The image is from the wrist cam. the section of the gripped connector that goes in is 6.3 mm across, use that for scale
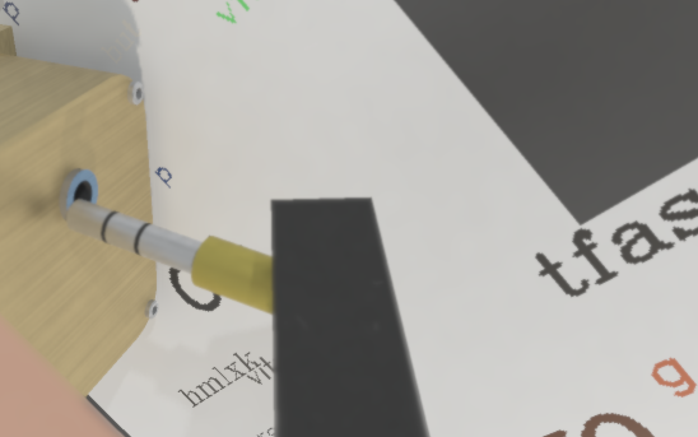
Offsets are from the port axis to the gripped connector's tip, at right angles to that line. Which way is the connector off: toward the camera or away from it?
Toward the camera, 5.1 mm.
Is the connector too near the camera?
Yes
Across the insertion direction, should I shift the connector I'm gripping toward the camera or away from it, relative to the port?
I should shift it away from the camera.
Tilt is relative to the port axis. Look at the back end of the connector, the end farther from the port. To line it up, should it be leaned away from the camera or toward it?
Away
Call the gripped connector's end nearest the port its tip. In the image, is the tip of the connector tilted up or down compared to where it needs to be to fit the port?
up
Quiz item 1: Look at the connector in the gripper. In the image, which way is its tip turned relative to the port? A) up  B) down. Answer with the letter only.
A
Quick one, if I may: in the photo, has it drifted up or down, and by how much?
Down, 3.5 mm
